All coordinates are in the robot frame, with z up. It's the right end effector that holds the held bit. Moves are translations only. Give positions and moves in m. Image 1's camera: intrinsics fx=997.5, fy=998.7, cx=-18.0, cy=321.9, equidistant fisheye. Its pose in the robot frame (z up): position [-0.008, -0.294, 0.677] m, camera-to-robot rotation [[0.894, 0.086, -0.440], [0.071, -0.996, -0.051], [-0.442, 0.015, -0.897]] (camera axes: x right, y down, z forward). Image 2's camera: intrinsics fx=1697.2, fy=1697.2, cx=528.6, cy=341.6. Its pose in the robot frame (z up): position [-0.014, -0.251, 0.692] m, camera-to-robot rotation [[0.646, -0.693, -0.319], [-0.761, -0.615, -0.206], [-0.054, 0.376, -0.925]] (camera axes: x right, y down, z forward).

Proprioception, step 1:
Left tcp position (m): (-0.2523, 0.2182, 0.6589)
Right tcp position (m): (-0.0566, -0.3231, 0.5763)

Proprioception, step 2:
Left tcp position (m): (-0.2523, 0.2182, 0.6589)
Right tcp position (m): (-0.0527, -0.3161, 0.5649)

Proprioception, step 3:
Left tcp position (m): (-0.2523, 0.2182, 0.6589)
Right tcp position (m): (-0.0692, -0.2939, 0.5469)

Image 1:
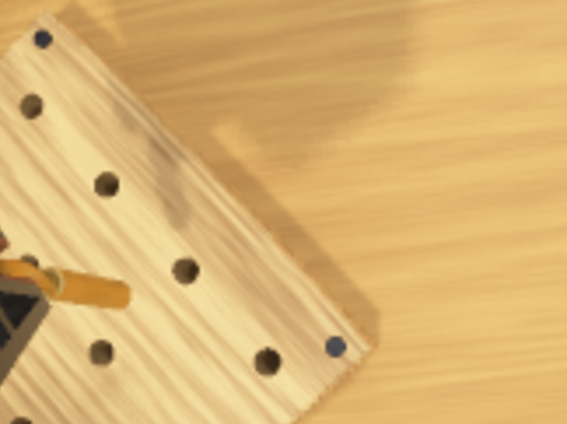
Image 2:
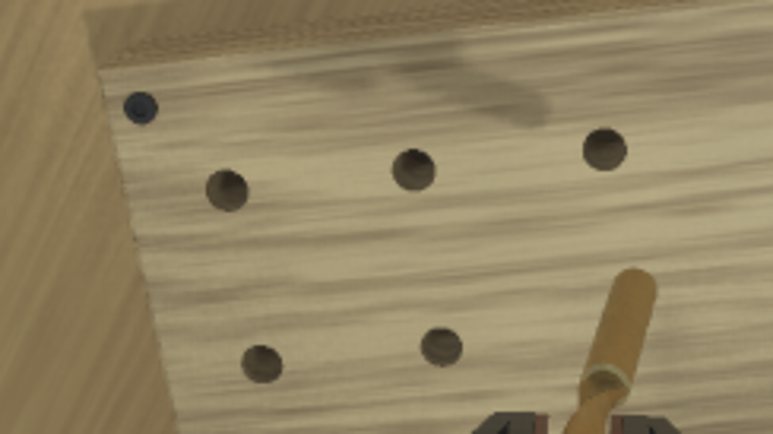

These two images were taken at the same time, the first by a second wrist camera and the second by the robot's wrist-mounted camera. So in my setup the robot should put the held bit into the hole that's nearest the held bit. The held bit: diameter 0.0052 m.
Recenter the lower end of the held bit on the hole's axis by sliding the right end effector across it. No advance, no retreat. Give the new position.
(-0.0687, -0.2881, 0.5469)
